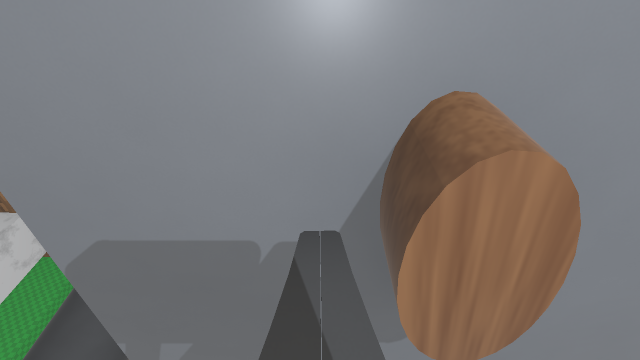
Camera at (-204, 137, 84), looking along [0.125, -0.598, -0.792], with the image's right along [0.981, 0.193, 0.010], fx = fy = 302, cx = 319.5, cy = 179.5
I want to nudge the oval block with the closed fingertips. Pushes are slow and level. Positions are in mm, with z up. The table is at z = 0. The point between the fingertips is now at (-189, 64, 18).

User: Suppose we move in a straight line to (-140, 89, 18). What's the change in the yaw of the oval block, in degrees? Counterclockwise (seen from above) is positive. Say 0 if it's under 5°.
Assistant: -37
